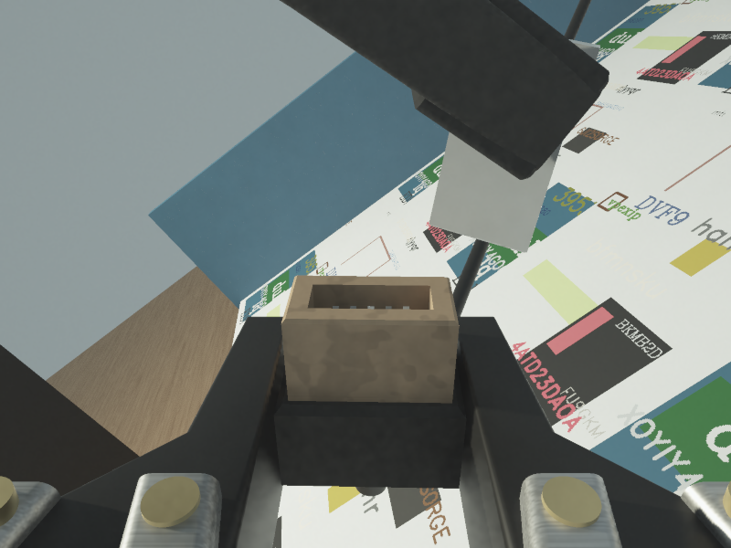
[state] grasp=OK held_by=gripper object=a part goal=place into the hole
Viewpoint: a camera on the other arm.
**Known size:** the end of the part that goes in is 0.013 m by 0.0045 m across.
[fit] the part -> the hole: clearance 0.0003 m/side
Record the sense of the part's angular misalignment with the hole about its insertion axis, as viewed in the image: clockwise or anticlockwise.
clockwise
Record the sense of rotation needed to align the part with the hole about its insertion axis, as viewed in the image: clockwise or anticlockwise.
anticlockwise
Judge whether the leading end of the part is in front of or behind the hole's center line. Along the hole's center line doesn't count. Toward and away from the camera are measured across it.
behind
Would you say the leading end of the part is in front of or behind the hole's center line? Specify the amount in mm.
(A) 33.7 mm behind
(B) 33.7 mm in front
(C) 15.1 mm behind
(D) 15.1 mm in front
C
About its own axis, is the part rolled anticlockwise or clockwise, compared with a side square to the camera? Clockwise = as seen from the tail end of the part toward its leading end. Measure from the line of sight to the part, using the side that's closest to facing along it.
clockwise
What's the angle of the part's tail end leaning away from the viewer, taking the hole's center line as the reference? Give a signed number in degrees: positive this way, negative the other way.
1.5
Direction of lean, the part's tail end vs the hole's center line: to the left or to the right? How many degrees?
8.7° right
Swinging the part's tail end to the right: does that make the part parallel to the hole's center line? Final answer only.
no
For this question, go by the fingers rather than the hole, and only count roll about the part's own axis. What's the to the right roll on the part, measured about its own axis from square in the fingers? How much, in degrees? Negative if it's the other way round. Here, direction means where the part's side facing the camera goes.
-19.8
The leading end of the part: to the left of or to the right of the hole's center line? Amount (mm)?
12.7 mm right
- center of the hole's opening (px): (370, 296)
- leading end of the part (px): (479, 233)
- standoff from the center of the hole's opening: 1.4 mm
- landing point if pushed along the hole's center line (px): (478, 243)
